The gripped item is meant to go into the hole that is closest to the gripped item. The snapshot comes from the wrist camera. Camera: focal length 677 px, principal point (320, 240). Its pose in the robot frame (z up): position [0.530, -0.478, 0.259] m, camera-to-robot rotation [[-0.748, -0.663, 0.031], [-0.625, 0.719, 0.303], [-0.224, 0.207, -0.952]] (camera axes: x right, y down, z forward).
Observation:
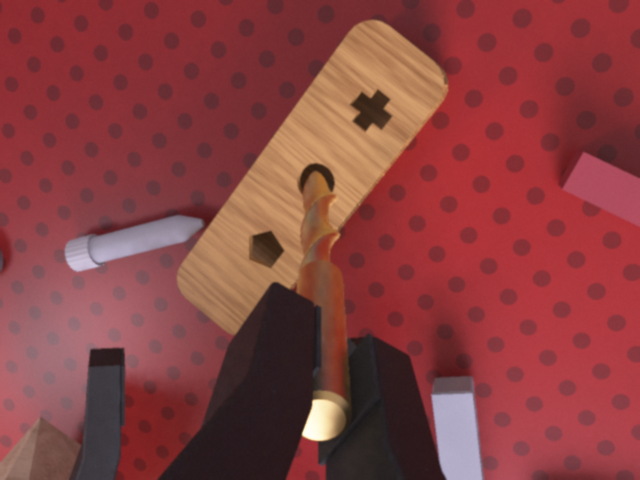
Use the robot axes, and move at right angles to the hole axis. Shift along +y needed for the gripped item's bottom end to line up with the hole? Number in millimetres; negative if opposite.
4.1
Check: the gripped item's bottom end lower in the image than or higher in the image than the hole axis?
Higher
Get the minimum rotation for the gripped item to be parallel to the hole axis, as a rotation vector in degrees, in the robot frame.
[2, 18, 0]
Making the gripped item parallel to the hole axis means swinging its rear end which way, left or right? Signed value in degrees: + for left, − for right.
13
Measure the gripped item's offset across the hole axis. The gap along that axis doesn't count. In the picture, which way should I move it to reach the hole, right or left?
left
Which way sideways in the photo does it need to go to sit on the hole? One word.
left
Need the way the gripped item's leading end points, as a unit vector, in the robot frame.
[0.31, -0.03, -0.95]
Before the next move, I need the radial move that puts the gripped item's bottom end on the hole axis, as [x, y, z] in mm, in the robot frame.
[3.3, 4.1, 0.0]
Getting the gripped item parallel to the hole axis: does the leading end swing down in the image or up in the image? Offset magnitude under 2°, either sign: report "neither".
Down
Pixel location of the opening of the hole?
(315, 182)
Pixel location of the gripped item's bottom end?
(319, 186)
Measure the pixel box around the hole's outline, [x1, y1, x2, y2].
[297, 163, 334, 201]
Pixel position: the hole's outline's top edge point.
(315, 163)
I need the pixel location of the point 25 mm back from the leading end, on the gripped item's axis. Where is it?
(319, 216)
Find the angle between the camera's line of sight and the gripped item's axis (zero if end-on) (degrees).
21
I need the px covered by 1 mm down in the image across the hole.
2.9
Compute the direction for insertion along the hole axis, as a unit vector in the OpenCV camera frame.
[0.22, -0.21, 0.95]
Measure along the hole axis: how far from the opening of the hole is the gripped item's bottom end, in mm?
16.2 mm
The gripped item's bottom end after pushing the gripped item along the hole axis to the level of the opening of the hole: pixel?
(330, 179)
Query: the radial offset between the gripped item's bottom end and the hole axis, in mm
5.2
